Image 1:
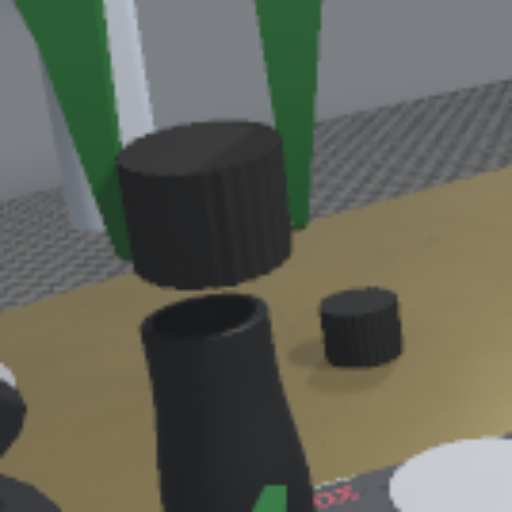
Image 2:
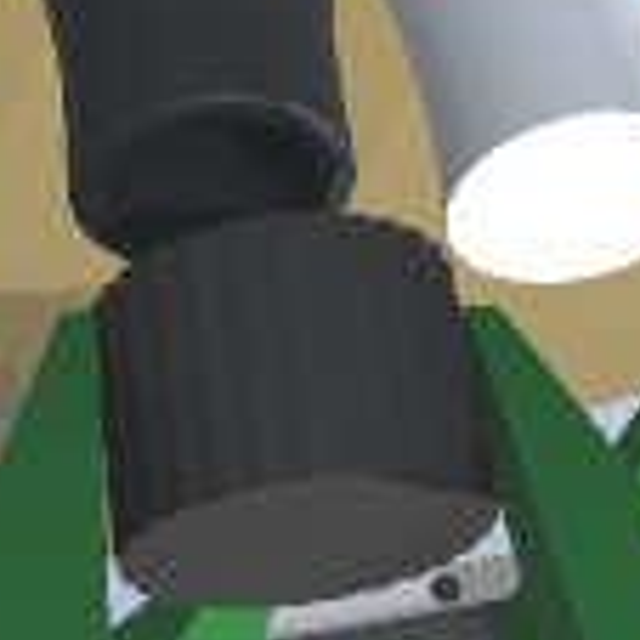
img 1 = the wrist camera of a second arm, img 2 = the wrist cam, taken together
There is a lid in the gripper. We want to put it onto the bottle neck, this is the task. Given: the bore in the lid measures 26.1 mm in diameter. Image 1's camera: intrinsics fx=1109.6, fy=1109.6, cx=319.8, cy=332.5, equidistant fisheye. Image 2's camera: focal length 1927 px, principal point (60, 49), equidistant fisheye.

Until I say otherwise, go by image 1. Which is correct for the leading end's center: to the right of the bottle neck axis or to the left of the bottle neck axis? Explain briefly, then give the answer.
Leading end at (213, 254), bottle neck at (203, 315)
Gap along the axis ≈ 11.5 mm
Pushed straight on, it lands at (223, 312)
Its miss has a component of 19.8 px right
Scale that way ≈ 5.28 px/mm
Offset = 19.8 / 5.28 = 3.8 mm
Final answer: Right
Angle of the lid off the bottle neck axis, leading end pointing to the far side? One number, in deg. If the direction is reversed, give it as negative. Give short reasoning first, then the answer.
If it were straight, the lid would be seen about 74° from end-on
It's seen about 67° from end-on
Its tail end leans 74 - 67 = 7° to the near side, so its leading end points to the far side
Final answer: +7
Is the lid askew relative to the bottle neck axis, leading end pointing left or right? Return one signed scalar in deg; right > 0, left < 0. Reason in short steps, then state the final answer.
Leading end at (213, 254)
20 mm back along its center line: (199, 153)
If it were straight, that would be at (195, 150)
The difference has a component of 3.1 px right
At about 5.57 px/mm, that's 3.1 / 5.57 = 0.6 mm
Its tail end leans asin(0.6 / 20) = 2° that way, so its leading end points left
Final answer: -2
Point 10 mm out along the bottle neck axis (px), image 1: (194, 265)
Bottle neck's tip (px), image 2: (213, 192)
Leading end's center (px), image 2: (272, 302)
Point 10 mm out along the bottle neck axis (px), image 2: (224, 288)
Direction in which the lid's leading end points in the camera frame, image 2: [-0.09, -0.82, 0.57]
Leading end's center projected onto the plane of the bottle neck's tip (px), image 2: (257, 191)
